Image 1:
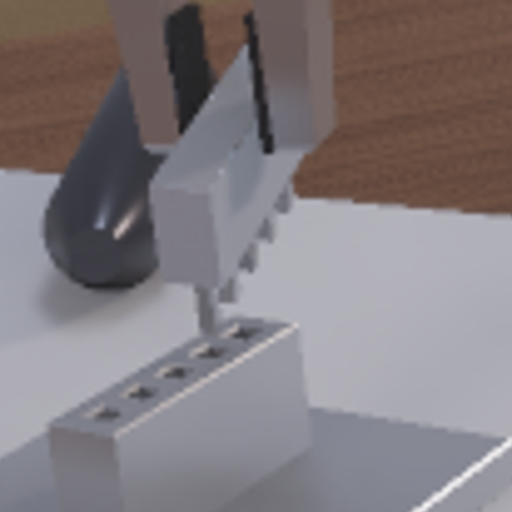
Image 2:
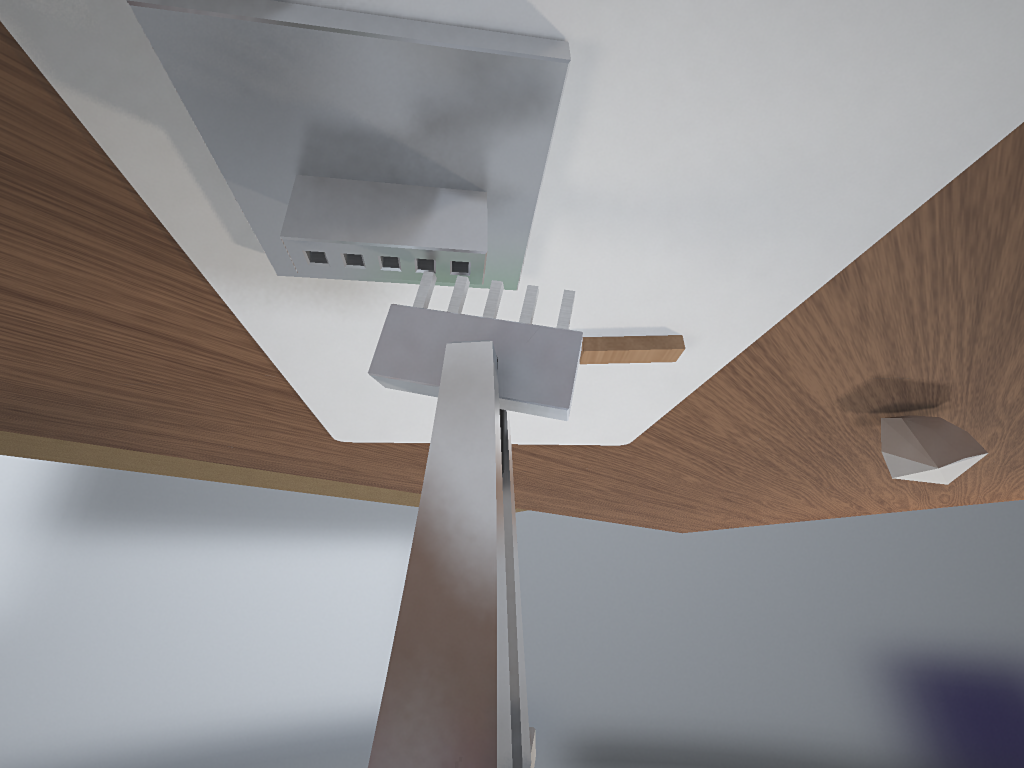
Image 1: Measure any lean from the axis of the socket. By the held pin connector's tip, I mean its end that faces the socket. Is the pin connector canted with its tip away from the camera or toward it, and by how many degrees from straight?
Tip away from the camera, 16°

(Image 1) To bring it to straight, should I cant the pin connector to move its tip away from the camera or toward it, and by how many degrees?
Tip toward the camera, 16°

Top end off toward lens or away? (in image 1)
toward

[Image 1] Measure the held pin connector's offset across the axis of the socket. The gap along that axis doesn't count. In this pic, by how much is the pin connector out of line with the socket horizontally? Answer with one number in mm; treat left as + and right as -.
-12.0 mm

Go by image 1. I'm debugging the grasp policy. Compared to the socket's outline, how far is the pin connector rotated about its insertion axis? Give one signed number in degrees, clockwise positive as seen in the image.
-13°

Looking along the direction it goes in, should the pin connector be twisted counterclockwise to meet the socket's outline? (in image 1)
No.

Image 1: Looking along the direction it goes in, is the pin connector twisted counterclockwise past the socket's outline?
Yes.

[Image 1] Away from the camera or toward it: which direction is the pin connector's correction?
Toward the camera.
